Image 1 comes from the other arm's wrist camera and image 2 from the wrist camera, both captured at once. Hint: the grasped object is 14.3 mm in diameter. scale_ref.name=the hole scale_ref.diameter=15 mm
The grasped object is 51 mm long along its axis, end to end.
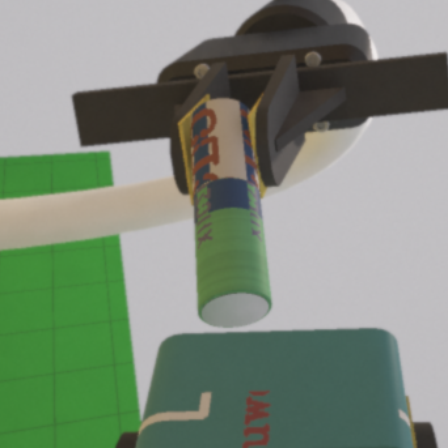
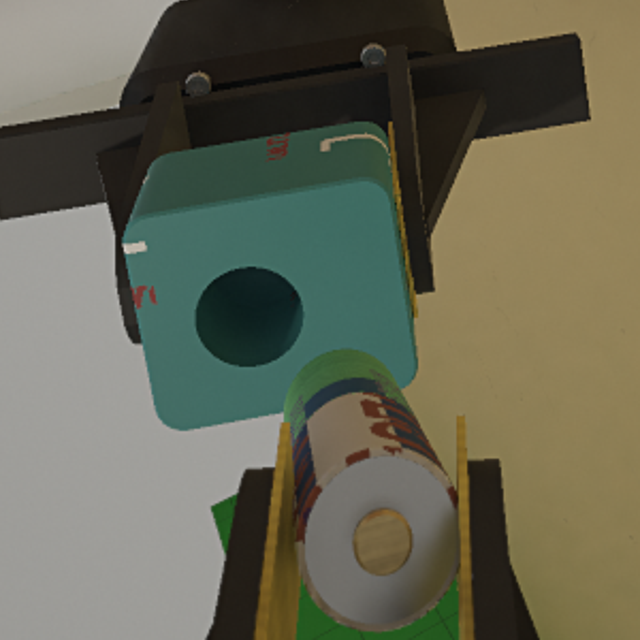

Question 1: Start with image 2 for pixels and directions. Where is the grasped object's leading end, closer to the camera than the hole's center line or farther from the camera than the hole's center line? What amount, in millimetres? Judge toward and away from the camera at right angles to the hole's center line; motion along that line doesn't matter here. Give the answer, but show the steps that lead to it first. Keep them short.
Image 2: tip at (342, 410), hole at (249, 317)
Image 1: tip at (235, 310), hole at (302, 409)
Let g be the gap along the axis, d the offset away from image 2's camera, and s the offset to the right in image 2
s ≈ 12.9 mm
In image 2 it looks 9.5 mm out along the axis: 0.49 g + 0.87 d - 0.06 s = 9.5
In image 1 it looks 17.6 mm out along the axis: 0.75 g - 0.64 d - 0.17 s = 17.6
Solving: g = 24.6 mm, d = -2.1 mm
So: closer, 2.1 mm
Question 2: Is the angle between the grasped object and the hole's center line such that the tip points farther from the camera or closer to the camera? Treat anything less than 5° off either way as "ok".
farther
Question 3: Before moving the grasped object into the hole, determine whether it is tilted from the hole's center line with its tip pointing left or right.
left
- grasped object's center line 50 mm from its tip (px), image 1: (220, 117)
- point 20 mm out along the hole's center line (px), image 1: (303, 322)
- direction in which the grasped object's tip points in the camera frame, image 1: [0.16, 0.69, -0.70]
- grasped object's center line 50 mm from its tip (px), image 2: (382, 539)
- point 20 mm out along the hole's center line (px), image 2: (237, 400)
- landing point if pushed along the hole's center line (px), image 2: (343, 307)
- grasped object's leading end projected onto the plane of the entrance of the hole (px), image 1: (223, 416)
